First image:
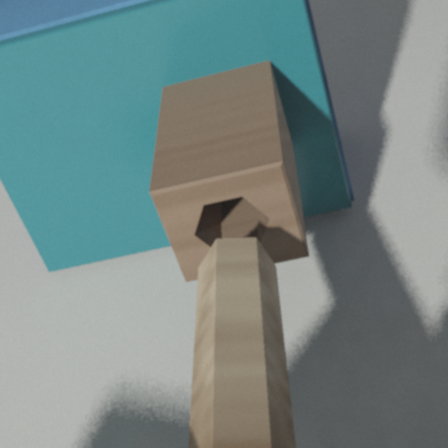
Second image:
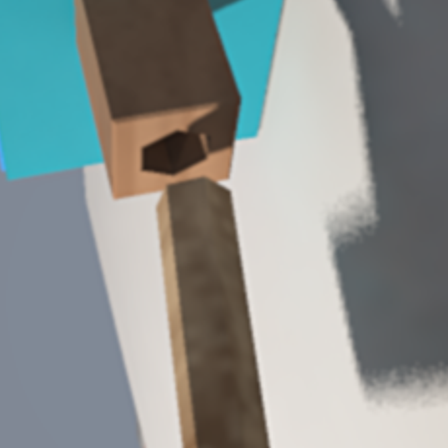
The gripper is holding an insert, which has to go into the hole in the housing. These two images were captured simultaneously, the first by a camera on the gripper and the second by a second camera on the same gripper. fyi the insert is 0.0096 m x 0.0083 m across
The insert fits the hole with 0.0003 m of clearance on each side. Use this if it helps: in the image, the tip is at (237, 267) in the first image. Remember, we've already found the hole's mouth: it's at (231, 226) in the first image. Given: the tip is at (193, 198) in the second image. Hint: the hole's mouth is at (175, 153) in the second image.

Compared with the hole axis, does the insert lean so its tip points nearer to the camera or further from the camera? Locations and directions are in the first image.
Further
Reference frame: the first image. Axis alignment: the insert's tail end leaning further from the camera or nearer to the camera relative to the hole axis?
Nearer
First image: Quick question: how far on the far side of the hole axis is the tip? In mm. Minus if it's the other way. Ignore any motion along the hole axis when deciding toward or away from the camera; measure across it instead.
0.4
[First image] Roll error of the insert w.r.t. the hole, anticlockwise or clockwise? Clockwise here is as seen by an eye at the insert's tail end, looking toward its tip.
Clockwise
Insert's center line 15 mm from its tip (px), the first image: (239, 346)
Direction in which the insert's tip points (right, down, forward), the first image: [0.02, -0.42, 0.91]
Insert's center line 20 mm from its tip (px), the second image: (212, 344)
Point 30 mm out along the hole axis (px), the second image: (236, 366)
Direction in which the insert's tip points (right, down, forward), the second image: [-0.13, -0.88, 0.47]
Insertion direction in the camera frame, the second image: [-0.26, -0.87, 0.42]
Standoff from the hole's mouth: 7.4 mm
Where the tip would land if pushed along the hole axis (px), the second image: (179, 150)
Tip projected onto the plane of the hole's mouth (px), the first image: (235, 229)
